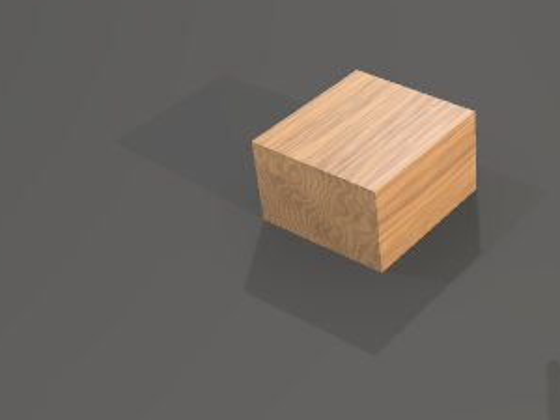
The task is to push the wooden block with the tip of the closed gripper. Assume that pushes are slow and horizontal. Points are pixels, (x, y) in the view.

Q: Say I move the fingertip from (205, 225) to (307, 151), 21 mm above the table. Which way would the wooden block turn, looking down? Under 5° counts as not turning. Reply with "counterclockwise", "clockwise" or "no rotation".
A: clockwise
